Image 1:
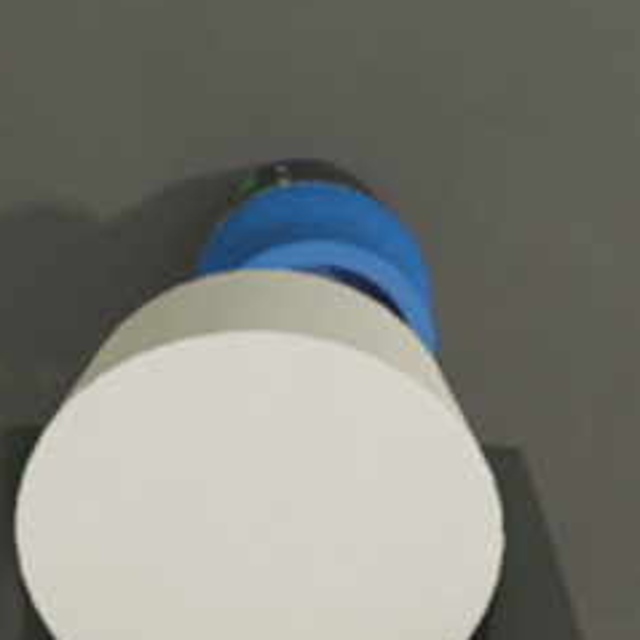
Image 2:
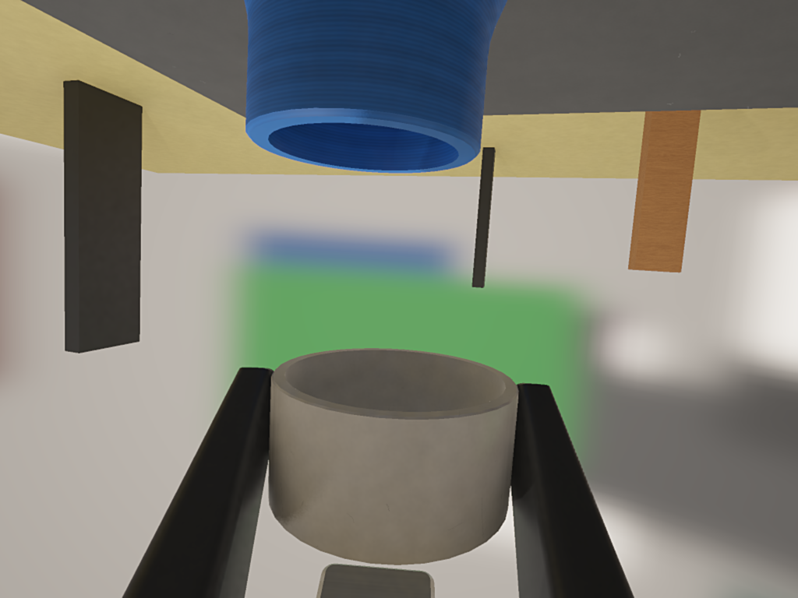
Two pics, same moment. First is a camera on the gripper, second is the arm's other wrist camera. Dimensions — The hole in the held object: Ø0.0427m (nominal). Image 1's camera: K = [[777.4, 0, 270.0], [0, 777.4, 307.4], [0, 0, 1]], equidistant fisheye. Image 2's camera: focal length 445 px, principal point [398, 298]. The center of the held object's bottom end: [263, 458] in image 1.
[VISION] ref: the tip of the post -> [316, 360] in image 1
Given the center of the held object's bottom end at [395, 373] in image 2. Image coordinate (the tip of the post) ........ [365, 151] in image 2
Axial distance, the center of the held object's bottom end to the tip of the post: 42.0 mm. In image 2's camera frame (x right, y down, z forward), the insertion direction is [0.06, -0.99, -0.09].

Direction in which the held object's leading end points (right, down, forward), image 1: [0.02, -0.28, 0.96]
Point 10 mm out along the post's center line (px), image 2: [362, 206]
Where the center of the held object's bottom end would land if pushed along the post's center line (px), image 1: [269, 345]
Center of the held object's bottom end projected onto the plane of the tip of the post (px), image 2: [409, 157]
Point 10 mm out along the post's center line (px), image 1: [318, 381]
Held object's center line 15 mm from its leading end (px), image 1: [259, 523]

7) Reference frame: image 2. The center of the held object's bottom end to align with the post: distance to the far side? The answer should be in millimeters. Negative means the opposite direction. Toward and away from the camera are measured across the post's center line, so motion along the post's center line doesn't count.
-2

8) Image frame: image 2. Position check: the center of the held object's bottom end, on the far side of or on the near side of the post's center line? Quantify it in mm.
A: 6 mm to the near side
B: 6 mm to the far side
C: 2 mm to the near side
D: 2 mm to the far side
D

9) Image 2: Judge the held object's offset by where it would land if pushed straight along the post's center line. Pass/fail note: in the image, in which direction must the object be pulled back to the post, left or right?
Left

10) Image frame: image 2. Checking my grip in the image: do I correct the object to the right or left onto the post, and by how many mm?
Left, 8 mm
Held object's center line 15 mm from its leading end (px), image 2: [391, 446]
